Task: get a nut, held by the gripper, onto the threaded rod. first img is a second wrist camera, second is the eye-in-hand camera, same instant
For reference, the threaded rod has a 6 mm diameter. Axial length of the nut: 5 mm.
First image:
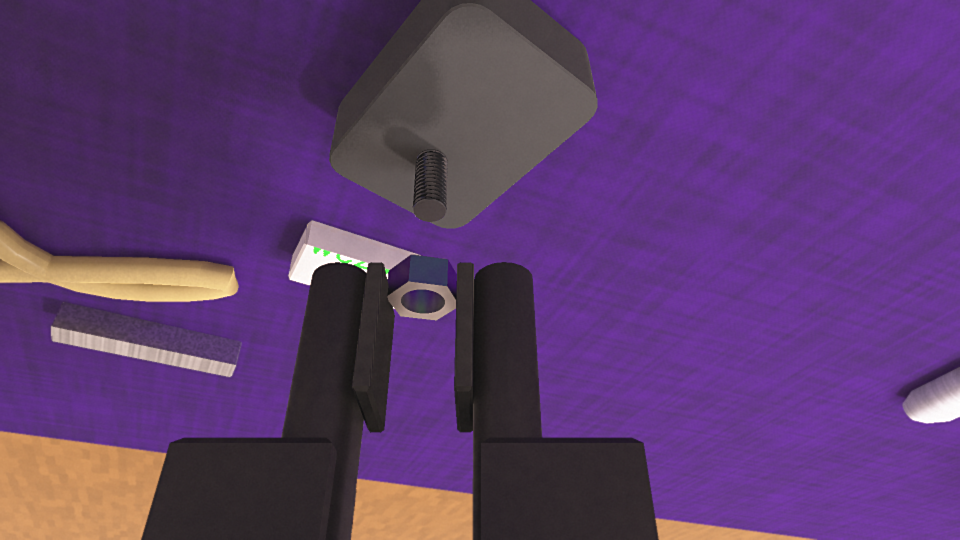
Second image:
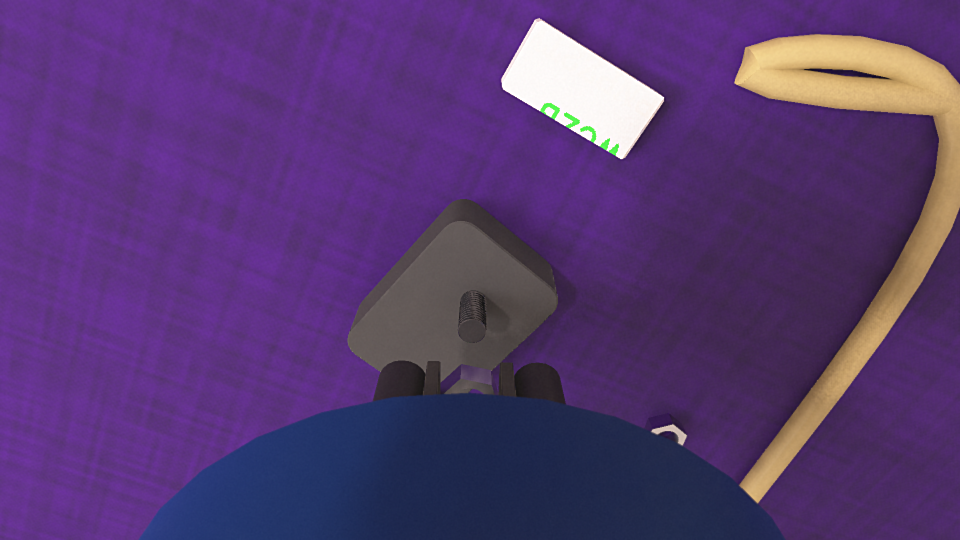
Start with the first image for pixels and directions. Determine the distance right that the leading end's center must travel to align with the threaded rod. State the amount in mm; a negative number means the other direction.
0.3
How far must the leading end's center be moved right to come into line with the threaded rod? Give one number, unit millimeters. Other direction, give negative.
0.3
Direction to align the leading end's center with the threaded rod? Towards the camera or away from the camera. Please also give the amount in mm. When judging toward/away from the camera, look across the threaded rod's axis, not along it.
away, 2.6 mm
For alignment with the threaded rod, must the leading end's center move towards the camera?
no
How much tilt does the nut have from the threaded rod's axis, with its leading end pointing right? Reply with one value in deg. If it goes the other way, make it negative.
1
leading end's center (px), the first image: (424, 273)
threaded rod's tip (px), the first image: (429, 211)
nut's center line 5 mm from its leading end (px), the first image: (423, 301)
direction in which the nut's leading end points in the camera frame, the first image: [0.00, -0.81, 0.59]
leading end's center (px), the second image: (469, 387)
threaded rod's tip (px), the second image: (471, 331)
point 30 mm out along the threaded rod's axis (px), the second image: (467, 428)
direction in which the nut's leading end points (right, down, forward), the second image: [0.00, -0.39, 0.92]
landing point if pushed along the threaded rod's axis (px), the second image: (471, 342)
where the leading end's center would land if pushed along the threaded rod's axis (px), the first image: (428, 200)
